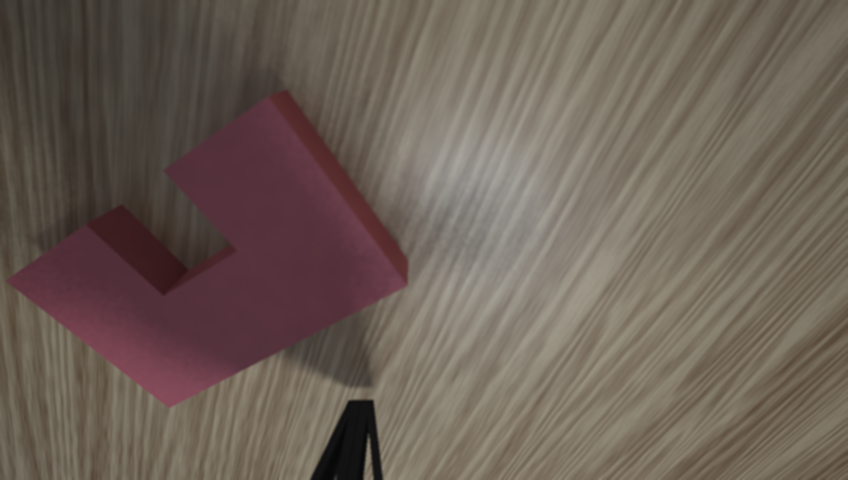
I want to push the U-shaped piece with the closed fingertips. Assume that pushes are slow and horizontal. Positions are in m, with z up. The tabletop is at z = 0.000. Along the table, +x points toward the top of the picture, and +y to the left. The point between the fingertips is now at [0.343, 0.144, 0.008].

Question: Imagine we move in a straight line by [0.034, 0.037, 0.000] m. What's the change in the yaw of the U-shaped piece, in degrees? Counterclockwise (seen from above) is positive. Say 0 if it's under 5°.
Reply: -21
